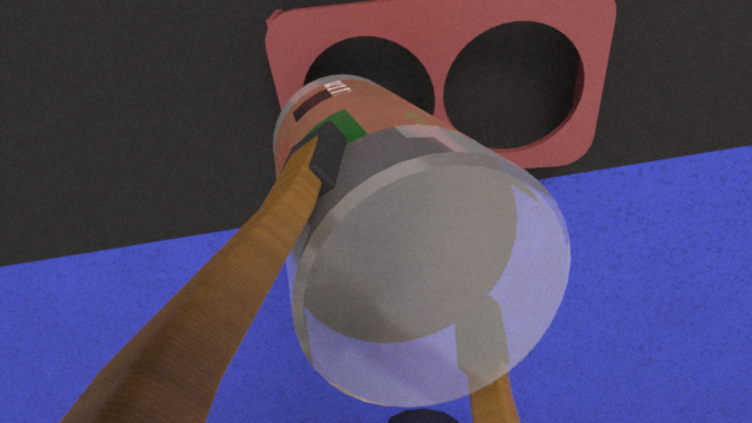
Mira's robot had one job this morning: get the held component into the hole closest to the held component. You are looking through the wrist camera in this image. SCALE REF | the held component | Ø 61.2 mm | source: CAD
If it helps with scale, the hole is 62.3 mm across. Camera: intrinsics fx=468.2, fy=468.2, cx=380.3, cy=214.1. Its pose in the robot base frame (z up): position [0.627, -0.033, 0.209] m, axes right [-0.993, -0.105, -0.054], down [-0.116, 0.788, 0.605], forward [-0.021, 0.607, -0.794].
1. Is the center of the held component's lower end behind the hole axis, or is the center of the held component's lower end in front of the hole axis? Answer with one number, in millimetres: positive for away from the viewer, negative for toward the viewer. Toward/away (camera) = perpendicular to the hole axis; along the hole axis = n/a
+13.5

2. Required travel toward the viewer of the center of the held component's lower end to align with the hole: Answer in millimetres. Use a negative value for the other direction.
+13.5

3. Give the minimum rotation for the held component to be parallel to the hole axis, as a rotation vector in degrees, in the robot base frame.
[-16, 15, 0]

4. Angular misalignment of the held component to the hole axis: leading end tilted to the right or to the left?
left

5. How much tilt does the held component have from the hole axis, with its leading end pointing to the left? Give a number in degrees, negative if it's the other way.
+13

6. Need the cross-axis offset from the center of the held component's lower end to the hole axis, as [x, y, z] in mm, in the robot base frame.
[-9.3, -12.5, 0.0]

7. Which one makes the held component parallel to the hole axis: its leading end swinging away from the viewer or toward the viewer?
toward

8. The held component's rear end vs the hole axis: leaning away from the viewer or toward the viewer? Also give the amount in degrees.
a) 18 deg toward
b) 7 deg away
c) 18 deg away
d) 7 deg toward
a

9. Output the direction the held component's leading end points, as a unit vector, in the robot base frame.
[0.26, 0.27, -0.93]

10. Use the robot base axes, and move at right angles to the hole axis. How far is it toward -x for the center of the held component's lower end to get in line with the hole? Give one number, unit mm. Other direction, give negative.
+9.3
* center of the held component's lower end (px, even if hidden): (342, 144)
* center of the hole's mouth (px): (368, 104)
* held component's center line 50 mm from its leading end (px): (364, 178)
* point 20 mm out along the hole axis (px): (364, 123)
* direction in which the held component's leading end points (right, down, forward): [-0.23, -0.38, 0.89]
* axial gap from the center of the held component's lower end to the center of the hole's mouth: 18.0 mm
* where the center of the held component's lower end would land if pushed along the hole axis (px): (346, 126)
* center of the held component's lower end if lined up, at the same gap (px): (365, 121)
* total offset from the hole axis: 15.6 mm
